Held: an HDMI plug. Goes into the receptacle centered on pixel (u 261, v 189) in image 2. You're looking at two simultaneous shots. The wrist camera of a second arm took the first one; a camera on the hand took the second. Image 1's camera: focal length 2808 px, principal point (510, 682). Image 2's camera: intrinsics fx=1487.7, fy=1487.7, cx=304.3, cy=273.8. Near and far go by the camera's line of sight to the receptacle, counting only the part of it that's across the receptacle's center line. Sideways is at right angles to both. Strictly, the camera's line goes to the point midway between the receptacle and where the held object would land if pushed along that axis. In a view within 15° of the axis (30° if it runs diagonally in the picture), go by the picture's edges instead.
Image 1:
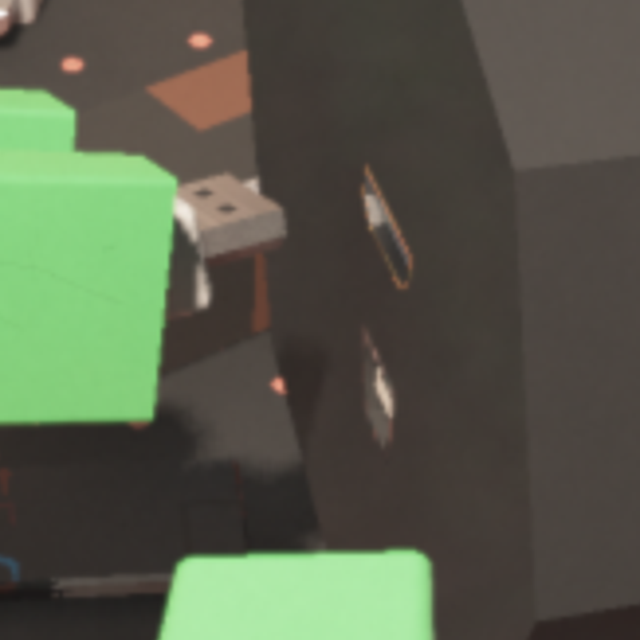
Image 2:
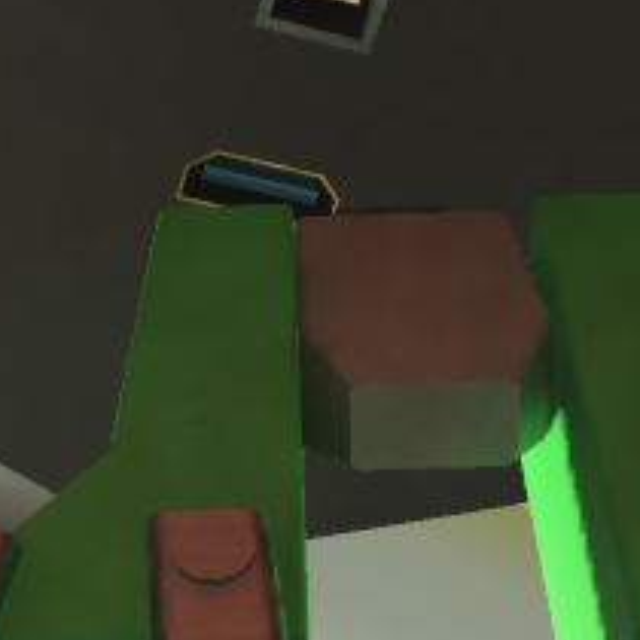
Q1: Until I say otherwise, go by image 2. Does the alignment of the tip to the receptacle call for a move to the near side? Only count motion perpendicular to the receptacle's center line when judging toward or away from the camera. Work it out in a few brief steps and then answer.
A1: Image 2: tip at (391, 230), receptacle at (261, 189)
Image 1: tip at (260, 212), receptacle at (386, 233)
Let g be the gap along the axis, d the offset away from image 2's camera, and s the offset to the right in image 2
s ≈ 9.4 mm
In image 2 it looks 7.1 mm out along the axis: 0.44 g + 0.9 d - 0.07 s = 7.1
In image 1 it looks 11.8 mm out along the axis: 0.97 g + 0.01 d + 0.25 s = 11.8
Solving: g = 9.7 mm, d = 3.9 mm
Final answer: Yes

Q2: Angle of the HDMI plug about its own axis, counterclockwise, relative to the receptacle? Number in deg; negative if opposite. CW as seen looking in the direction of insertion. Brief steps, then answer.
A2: Across its tip, its midline runs from (312, 232) to (471, 228)
Matched to the receptacle, that would run from (316, 208) to (466, 252)
So it's rolled about 19° counterclockwise
Final answer: +19

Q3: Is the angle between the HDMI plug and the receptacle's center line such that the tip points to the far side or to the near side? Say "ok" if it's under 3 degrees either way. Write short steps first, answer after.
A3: Tip at (391, 230)
30 mm back along its center line: (425, 385)
If it were straight, that would be at (484, 417)
The difference has a component of 48.7 px to the near side
At about 11.56 px/mm, that's 48.7 / 11.56 = 4.2 mm
Its tail end leans asin(4.2 / 30) = 8° that way, so its tip points to the far side
Final answer: Far side
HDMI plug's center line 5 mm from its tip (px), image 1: (212, 225)
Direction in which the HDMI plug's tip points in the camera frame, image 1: [0.89, -0.31, 0.34]
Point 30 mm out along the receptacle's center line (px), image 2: (318, 355)
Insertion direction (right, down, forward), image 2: [-0.17, -0.47, 0.87]
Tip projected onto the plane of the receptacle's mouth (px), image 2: (369, 184)
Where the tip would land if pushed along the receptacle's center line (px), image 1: (356, 200)

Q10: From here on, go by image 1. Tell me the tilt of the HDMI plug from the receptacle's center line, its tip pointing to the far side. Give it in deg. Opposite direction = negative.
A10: +6

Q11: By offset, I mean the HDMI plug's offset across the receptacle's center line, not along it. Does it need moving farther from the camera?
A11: No.

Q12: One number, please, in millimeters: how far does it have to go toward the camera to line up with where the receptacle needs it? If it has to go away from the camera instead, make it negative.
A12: +9.6 mm

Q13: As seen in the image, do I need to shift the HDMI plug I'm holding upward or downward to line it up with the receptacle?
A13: downward
